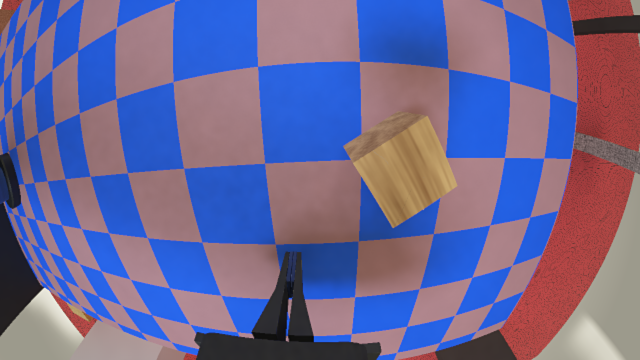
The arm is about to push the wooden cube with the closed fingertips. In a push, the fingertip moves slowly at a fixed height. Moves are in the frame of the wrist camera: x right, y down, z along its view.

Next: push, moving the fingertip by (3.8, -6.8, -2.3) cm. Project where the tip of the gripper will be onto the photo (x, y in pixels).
(358, 151)

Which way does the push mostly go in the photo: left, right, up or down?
up

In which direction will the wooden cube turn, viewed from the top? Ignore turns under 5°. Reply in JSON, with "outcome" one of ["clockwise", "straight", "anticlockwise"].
{"outcome": "clockwise"}

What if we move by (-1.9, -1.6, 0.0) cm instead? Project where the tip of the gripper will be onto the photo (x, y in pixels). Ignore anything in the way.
(264, 237)
